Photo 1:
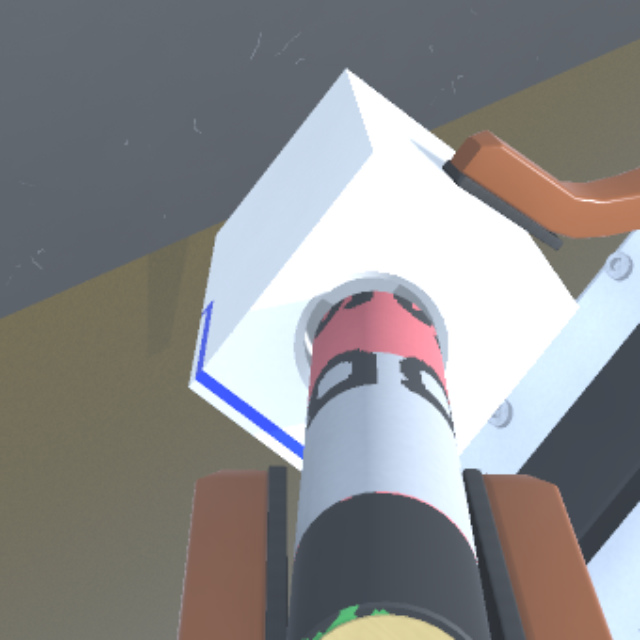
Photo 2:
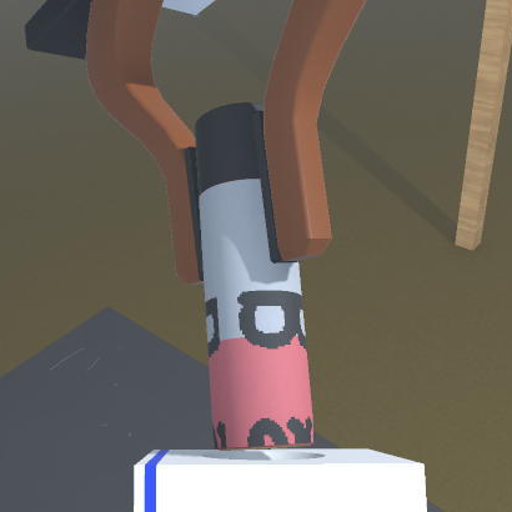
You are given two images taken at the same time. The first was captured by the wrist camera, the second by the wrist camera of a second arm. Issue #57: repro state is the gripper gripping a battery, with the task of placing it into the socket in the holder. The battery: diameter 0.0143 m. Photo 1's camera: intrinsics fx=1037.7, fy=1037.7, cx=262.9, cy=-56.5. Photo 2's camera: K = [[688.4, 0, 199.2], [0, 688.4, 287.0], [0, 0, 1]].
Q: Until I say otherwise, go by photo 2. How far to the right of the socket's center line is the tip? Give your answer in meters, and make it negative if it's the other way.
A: 0.0003
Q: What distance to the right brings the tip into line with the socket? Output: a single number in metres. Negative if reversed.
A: -0.0003
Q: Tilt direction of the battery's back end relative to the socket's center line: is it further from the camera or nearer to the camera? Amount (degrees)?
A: further, 3°
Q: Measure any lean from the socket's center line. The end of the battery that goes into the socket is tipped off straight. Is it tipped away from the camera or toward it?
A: toward
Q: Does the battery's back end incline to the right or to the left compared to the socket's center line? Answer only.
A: left
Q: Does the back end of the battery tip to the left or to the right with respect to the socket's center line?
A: left
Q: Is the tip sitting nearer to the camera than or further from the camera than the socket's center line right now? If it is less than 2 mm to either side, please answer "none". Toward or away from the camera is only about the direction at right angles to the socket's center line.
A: none
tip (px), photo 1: [376, 351]
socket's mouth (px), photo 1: [371, 346]
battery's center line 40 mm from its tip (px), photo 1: [386, 601]
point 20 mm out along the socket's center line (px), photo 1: [389, 442]
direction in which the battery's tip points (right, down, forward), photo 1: [0.09, -0.08, 0.99]
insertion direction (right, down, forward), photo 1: [0.02, -0.07, 1.00]
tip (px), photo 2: [264, 448]
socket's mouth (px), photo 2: [262, 455]
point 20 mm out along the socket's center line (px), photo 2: [259, 315]
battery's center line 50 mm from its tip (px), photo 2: [239, 122]
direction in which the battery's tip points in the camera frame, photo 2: [0.06, 0.97, -0.22]
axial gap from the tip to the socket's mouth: 0.0010 m
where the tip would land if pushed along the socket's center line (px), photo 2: [264, 455]
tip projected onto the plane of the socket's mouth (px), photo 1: [375, 347]
